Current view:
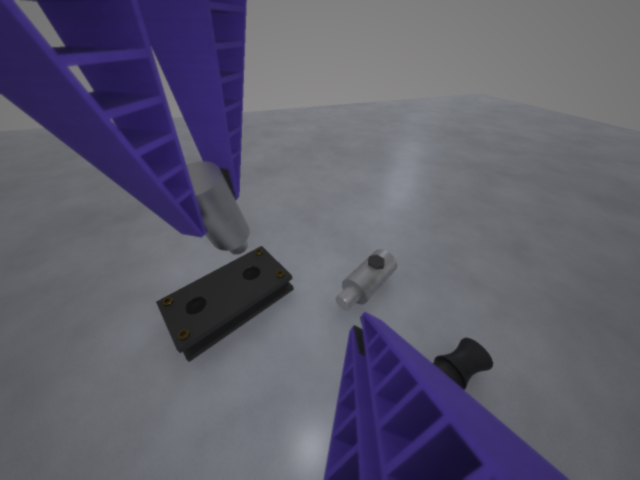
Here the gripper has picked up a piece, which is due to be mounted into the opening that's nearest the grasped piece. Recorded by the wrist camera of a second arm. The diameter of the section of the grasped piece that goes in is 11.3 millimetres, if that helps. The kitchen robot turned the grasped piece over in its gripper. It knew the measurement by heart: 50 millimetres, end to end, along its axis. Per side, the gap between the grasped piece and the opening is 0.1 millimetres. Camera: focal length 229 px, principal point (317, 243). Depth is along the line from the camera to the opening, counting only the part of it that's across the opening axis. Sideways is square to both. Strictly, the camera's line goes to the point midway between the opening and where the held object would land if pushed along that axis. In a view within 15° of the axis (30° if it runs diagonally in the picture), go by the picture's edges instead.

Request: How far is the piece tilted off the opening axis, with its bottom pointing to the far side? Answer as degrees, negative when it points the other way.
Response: 12
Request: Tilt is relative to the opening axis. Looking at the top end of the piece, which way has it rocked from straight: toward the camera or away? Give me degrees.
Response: Toward the camera, 12°
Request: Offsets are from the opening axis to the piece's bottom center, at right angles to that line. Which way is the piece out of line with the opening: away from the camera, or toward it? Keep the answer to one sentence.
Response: It is out of line toward the camera.
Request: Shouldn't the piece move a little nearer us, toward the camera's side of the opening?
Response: No
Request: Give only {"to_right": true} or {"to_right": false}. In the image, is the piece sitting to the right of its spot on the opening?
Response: {"to_right": false}
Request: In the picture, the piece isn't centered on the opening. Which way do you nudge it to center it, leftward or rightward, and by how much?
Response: Rightward, 3 mm
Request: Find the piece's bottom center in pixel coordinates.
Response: (238, 246)
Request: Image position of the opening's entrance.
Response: (251, 272)
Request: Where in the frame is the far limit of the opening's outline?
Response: (249, 266)
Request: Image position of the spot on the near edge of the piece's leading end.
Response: (241, 253)
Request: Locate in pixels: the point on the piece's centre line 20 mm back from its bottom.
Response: (224, 225)
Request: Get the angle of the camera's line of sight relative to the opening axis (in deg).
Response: 42 deg
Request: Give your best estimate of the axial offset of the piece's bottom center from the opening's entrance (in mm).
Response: 28 mm
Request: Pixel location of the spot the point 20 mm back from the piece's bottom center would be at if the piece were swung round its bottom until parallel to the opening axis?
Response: (229, 218)
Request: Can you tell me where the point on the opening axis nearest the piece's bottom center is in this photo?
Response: (241, 241)
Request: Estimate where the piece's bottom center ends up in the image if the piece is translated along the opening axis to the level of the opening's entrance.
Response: (248, 277)
